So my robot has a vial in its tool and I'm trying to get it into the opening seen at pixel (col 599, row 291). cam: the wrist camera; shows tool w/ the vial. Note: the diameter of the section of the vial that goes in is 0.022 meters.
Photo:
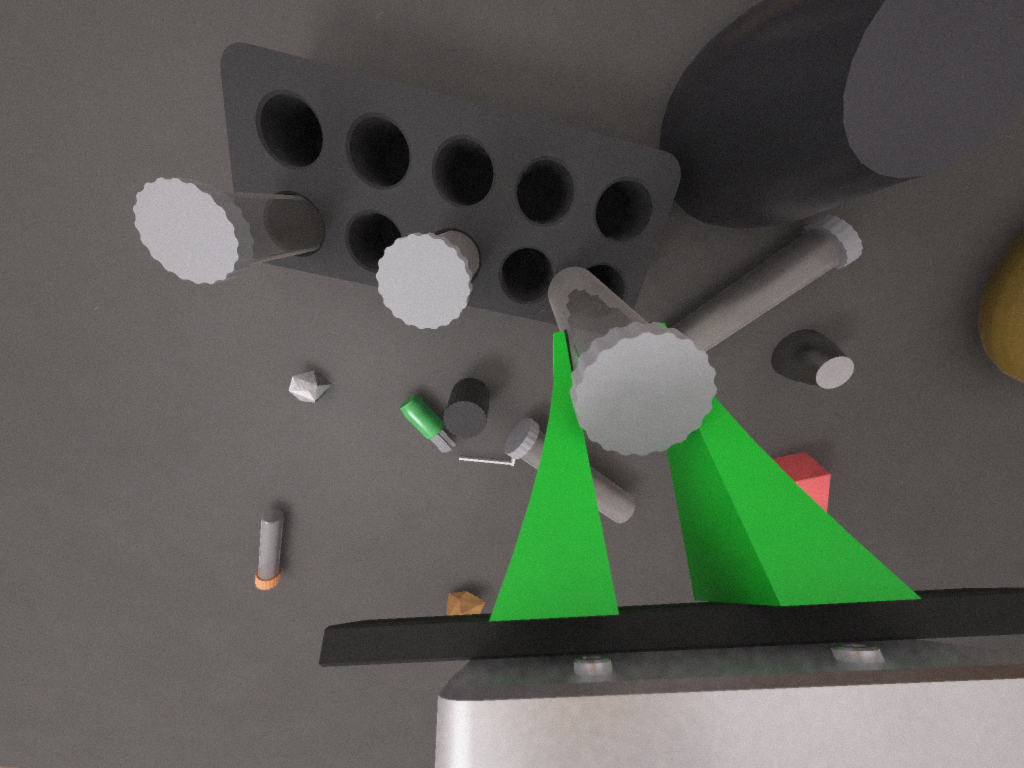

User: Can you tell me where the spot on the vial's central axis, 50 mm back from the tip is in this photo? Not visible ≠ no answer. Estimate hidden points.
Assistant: [595, 325]
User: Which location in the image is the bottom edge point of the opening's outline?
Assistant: [596, 317]
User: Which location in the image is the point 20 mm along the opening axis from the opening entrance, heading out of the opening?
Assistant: [609, 302]
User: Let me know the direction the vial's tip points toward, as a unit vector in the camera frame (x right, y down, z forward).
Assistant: [0.01, -0.44, 0.90]
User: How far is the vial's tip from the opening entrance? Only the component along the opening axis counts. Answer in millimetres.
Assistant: 1 mm
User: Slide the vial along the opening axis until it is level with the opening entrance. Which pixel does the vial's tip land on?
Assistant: [572, 291]
